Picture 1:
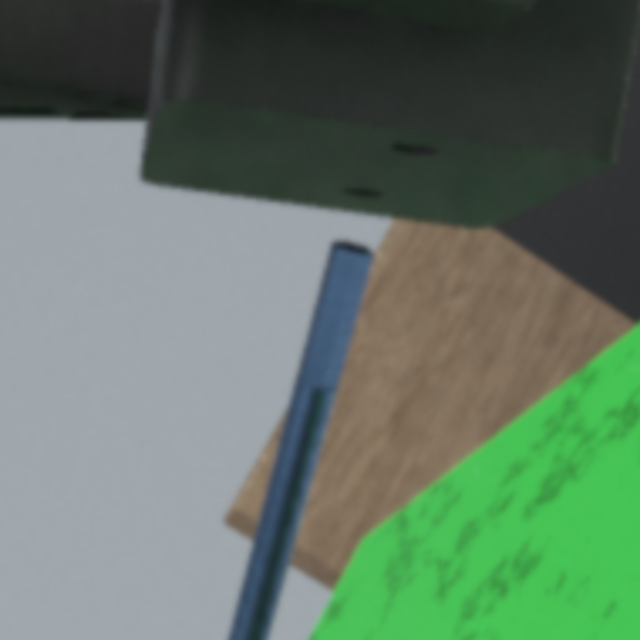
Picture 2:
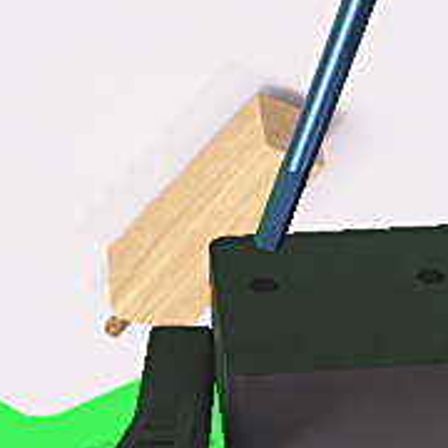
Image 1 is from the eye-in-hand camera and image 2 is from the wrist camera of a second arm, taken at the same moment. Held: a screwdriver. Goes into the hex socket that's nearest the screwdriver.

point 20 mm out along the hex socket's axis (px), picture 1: [369, 438]
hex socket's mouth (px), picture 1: [415, 149]
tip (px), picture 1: [353, 245]
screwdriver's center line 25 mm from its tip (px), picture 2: [347, 31]
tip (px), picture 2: [266, 245]

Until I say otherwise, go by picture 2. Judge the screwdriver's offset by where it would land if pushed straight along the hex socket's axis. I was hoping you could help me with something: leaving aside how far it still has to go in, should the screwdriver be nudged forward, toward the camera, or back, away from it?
back

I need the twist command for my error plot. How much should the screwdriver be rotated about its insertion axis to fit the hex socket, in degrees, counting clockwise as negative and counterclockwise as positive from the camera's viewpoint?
9.0°

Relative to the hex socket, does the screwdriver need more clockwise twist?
No.

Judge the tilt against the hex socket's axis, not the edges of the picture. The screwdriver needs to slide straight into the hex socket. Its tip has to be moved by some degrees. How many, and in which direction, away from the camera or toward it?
1.9 degrees, toward the camera.
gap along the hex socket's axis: 6.9 mm
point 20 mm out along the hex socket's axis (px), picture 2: [262, 120]
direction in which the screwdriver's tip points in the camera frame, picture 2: [-0.32, 0.77, 0.55]
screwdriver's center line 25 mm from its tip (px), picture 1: [267, 566]
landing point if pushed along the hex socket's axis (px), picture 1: [369, 143]
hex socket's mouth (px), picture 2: [263, 285]
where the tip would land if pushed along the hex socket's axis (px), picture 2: [266, 299]

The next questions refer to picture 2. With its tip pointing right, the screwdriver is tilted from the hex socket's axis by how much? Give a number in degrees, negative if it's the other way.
-18.4

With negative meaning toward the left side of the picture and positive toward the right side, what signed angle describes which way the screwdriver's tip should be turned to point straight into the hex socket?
+18.4°

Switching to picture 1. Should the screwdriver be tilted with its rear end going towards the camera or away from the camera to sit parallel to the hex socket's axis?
towards

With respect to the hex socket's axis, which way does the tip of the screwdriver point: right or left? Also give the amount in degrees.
right, 6.8 deg

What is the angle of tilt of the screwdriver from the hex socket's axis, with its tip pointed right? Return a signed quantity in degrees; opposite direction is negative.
+6.8
